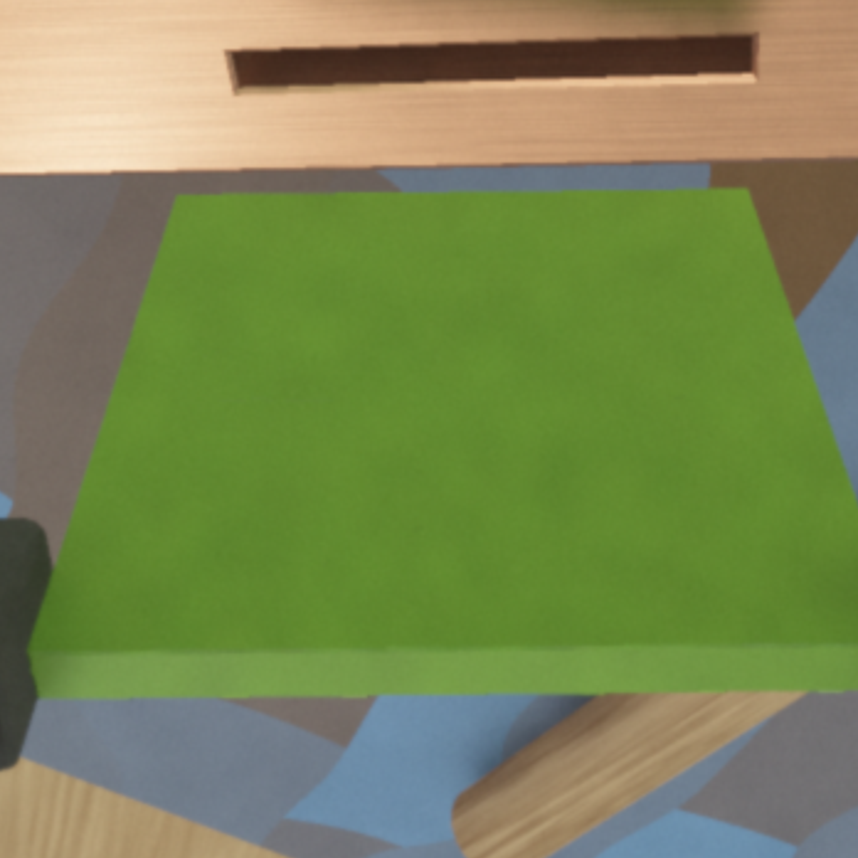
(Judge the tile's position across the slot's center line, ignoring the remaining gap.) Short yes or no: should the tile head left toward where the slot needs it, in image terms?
Yes

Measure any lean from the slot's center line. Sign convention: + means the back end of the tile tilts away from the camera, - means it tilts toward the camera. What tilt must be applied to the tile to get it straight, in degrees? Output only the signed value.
+10

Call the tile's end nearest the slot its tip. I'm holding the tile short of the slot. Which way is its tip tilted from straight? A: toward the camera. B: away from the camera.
B

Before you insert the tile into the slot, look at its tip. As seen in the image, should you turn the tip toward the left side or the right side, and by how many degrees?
The right side, 6 degrees

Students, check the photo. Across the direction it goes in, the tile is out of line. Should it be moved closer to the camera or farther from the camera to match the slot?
Closer

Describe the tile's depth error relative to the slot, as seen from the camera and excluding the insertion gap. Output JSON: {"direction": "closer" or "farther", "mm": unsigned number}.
{"direction": "farther", "mm": 3.4}

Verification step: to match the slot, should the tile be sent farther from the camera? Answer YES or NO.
NO

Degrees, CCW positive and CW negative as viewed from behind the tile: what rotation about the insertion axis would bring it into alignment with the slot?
5°

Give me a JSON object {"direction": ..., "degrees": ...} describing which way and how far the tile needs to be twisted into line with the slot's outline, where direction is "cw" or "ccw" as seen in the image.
{"direction": "ccw", "degrees": 5}

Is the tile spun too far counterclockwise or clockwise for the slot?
Clockwise
